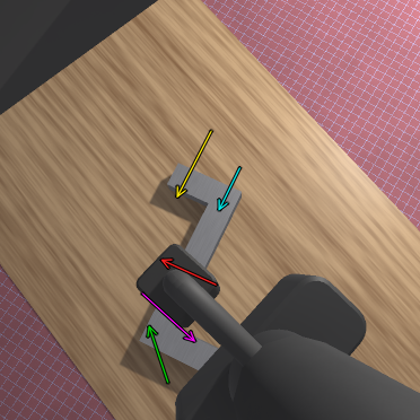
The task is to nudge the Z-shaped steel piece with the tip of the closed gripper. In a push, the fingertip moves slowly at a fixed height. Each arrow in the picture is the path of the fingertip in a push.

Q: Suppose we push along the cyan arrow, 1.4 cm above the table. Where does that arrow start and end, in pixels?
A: From (239, 167) to (219, 209)

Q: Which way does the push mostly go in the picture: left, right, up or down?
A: down

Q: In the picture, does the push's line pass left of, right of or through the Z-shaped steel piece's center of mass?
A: Through it

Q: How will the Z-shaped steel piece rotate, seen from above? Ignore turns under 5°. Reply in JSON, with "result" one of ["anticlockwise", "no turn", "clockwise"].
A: {"result": "no turn"}
